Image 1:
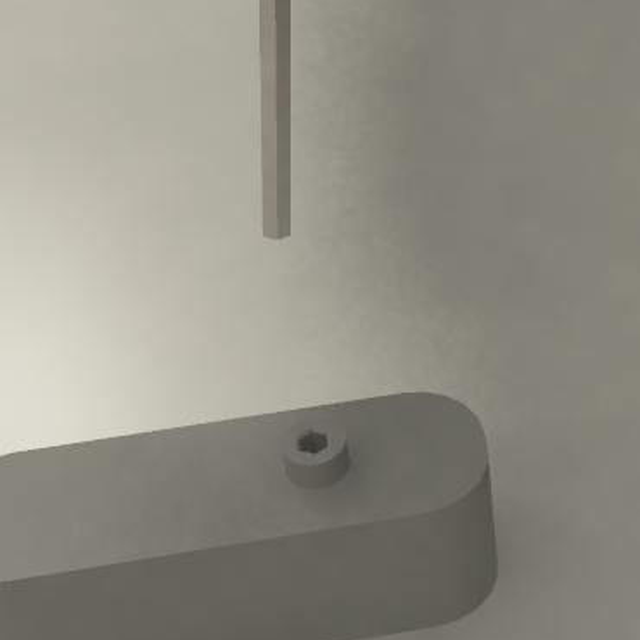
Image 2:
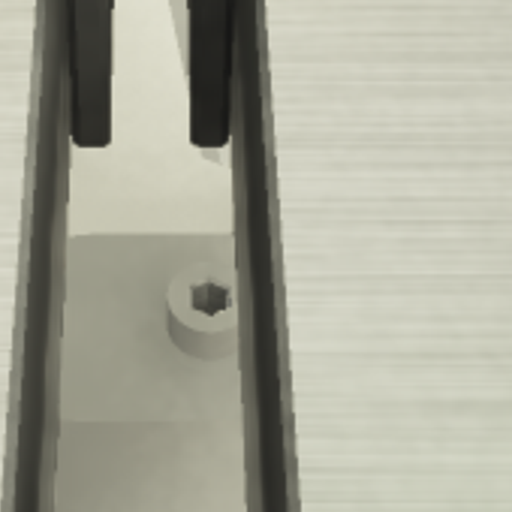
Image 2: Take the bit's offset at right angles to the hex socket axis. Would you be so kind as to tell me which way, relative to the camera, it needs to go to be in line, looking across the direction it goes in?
Away from the camera
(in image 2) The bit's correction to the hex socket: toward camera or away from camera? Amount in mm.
Away from camera, 6.4 mm.
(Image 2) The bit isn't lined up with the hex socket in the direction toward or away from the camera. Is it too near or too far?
Too near
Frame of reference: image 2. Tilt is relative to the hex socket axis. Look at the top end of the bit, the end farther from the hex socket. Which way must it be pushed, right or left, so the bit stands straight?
Right
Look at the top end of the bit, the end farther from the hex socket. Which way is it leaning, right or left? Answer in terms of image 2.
Left
